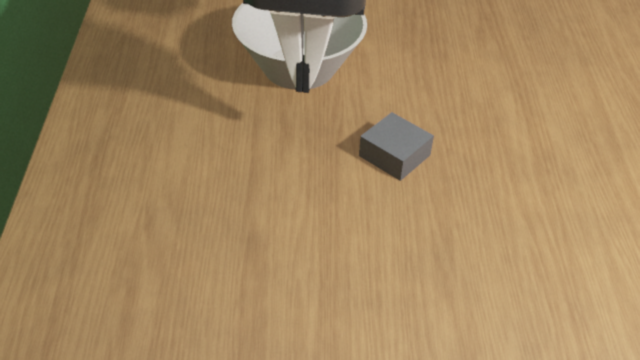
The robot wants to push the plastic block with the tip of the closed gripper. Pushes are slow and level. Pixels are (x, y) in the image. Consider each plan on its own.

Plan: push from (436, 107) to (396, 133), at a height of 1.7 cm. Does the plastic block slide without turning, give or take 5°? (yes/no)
no

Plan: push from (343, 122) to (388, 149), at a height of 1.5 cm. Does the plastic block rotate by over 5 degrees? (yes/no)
yes

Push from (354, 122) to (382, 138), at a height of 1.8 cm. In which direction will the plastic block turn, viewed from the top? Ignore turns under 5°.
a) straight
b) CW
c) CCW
c

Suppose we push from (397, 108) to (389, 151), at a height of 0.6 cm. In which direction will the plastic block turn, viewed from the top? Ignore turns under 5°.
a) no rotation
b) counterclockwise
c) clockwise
b

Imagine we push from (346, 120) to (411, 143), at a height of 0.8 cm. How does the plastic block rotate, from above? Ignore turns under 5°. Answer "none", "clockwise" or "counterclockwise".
clockwise

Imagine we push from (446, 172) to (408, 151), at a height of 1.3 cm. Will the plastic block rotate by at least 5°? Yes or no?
No

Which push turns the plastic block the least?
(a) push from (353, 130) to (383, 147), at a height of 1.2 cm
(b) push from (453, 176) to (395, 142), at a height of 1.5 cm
(b)

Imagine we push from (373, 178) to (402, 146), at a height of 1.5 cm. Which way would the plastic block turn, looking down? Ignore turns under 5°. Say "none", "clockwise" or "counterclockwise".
counterclockwise

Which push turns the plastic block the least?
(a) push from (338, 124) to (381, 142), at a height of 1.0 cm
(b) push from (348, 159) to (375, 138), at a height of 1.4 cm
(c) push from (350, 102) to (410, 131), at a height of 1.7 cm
(a)
